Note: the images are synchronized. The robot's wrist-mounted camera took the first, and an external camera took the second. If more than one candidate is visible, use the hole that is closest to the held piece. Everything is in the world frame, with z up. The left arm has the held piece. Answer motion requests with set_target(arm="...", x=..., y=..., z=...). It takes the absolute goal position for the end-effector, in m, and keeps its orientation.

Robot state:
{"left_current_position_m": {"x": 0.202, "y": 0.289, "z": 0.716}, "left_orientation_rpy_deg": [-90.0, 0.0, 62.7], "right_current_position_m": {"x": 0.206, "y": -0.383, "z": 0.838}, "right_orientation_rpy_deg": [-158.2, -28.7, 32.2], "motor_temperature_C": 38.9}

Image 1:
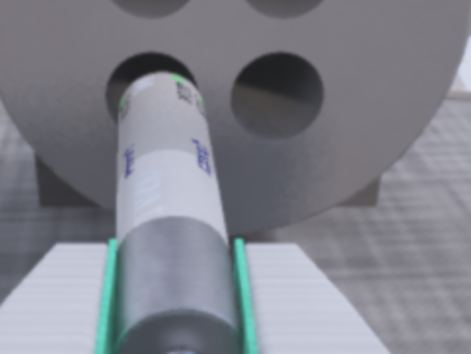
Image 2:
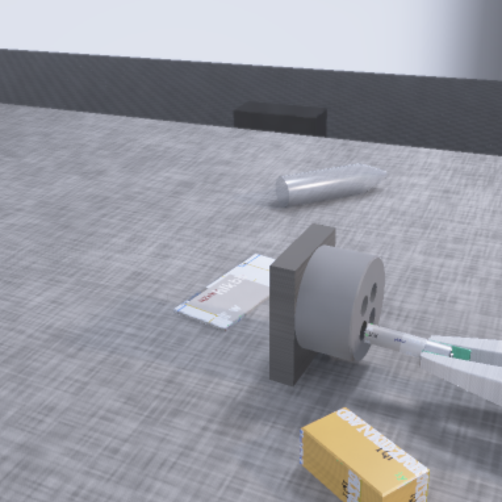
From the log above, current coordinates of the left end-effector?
{"x": 0.202, "y": 0.289, "z": 0.716}
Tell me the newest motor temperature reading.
38.9 C
